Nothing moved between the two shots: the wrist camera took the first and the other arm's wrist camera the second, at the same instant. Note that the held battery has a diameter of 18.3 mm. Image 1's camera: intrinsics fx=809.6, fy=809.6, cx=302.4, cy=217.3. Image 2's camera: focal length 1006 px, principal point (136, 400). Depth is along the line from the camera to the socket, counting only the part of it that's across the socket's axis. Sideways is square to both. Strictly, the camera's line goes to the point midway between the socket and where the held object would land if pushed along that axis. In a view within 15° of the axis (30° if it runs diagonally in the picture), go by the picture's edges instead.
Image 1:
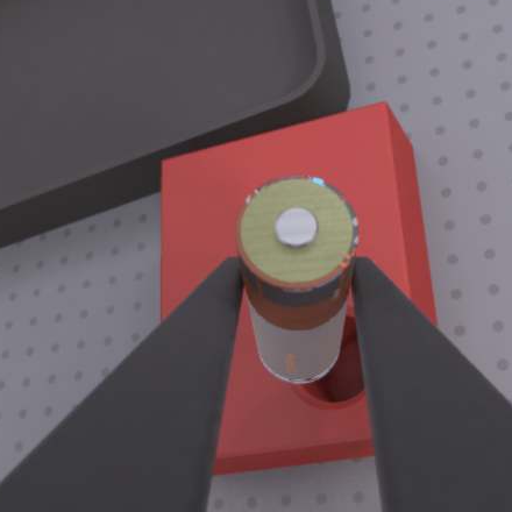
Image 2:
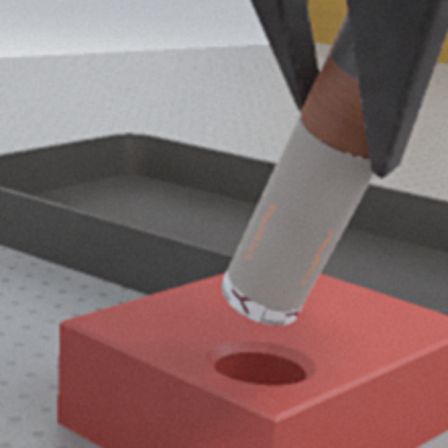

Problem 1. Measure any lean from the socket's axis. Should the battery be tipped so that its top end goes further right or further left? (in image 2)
left
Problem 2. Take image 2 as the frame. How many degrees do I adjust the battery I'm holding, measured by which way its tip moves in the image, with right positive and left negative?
16.9°
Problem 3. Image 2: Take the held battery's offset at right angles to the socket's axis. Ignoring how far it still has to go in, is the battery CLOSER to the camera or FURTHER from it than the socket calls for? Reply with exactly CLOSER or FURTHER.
FURTHER
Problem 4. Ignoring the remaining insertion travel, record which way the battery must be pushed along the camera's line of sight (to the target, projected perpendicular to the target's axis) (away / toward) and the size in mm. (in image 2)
Toward, 2 mm
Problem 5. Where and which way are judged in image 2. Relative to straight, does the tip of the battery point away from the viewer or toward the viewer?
away
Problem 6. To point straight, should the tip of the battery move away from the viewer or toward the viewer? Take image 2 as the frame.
toward
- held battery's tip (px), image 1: (298, 342)
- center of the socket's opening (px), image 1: (332, 355)
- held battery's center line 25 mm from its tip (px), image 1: (298, 309)
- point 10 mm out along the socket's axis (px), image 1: (317, 346)
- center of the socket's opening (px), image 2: (261, 362)
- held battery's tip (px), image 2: (259, 299)
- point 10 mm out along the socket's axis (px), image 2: (266, 321)
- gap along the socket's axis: 14 mm
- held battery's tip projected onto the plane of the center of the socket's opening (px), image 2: (252, 358)
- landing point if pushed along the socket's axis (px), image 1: (321, 356)
